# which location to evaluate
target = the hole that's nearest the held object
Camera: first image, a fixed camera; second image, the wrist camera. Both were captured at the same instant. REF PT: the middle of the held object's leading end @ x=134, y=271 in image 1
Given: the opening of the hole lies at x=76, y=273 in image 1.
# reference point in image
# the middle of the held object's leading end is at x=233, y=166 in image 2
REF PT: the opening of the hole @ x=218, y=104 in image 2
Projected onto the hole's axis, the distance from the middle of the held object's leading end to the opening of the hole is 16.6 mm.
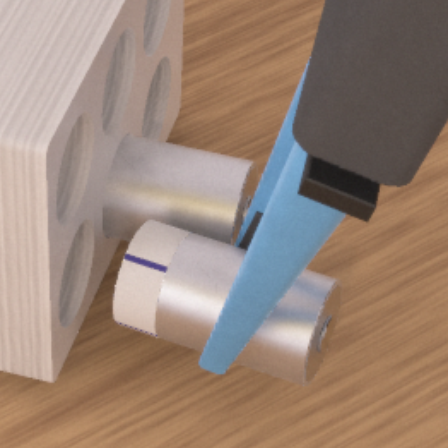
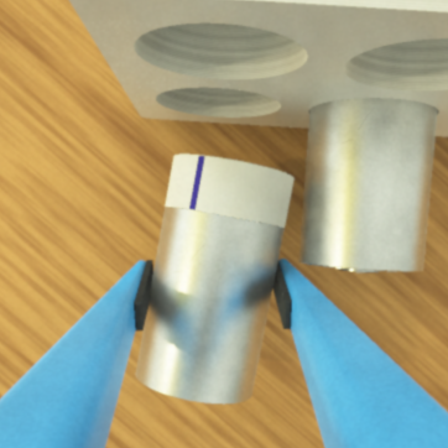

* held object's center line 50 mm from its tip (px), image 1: x=289, y=322
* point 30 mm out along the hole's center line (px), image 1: x=172, y=294
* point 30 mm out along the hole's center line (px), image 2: x=211, y=215
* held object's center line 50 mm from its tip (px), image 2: x=200, y=345
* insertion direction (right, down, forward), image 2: [0.06, -1.00, -0.07]
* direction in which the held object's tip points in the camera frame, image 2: [0.18, -0.98, -0.08]
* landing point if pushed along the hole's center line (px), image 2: x=237, y=104
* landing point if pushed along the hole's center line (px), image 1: x=82, y=259
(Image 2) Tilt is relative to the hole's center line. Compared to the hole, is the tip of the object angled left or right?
Right.
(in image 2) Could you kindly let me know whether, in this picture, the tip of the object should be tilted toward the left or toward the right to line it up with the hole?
The tip should be tilted toward the left.
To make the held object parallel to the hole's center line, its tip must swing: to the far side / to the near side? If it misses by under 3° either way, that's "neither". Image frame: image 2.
neither
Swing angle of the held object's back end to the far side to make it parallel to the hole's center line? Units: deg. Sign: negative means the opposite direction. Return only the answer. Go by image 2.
0
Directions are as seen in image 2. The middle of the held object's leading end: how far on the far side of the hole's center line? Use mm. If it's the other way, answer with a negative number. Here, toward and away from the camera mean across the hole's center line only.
-1
